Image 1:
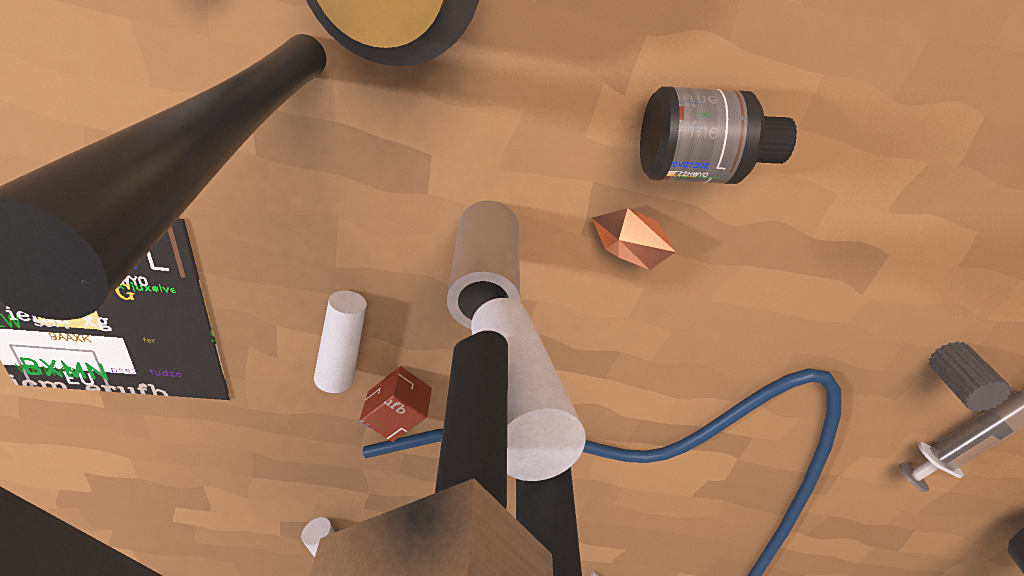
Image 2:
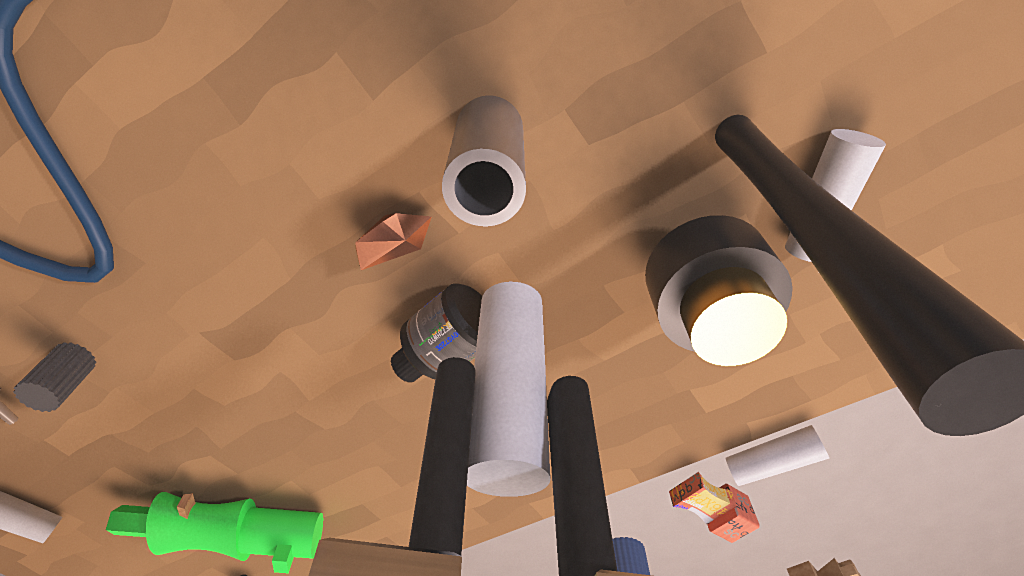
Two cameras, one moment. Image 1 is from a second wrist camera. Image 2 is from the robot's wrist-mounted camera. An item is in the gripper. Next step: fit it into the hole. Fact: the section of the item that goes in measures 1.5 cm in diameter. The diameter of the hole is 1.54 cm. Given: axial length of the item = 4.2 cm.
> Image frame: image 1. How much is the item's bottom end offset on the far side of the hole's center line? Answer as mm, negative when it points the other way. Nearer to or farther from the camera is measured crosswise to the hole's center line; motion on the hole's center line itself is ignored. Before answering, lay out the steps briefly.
Image 1: leading end at (500, 324), hole at (483, 302)
Image 2: leading end at (511, 302), hole at (483, 189)
Let g be the gap along the axis, d the offset away from image 1's camera, and s the offset to the right in image 1
s ≈ 4.7 mm
In image 1 it looks 4.8 mm out along the axis: 0.59 g + 0.81 d - 0.02 s = 4.8
In image 2 it looks 24.9 mm out along the axis: 0.42 g - 0.59 d + 0.69 s = 24.9
Solving: g = 29.7 mm, d = -15.6 mm
=> -15.6
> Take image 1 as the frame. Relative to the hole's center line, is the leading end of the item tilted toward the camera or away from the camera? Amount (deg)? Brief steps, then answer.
Leading end at (500, 324)
30 mm back along its center line: (526, 402)
If it were straight, that would be at (497, 420)
The difference has a component of 16.4 px toward the camera
At about 3.63 px/mm, that's 16.4 / 3.63 = 4.5 mm
Its rear end leans asin(4.5 / 30) = 9° that way, so its leading end points away from the camera
=> Away, 9°
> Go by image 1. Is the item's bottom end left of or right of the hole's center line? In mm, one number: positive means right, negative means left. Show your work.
Leading end at (500, 324), hole at (483, 302)
Gap along the axis ≈ 29.6 mm
Pushed straight in, it lands at (502, 258)
Its miss has a component of 16.3 px right
Scale that way ≈ 3.46 px/mm
Offset = 16.3 / 3.46 = 4.7 mm
=> 4.7
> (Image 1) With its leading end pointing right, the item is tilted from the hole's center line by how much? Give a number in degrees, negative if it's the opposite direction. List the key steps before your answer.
Leading end at (500, 324)
30 mm back along its center line: (526, 402)
If it were straight, that would be at (497, 420)
The difference has a component of 27.0 px right
At about 5.2 px/mm, that's 27.0 / 5.2 = 5.2 mm
Its rear end leans asin(5.2 / 30) = 10° that way, so its leading end points left
=> -10
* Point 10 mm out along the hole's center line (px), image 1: (482, 323)
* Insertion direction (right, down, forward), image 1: [0.00, -0.57, 0.82]
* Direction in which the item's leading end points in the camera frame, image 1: [-0.18, -0.44, 0.88]
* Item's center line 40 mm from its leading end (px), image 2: (506, 467)
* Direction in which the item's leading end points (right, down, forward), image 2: [0.02, -0.74, 0.67]
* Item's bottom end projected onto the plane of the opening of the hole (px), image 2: (511, 238)
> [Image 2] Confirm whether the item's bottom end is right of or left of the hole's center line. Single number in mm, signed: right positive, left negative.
8.0
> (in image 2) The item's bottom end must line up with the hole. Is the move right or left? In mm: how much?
Left, 8.0 mm
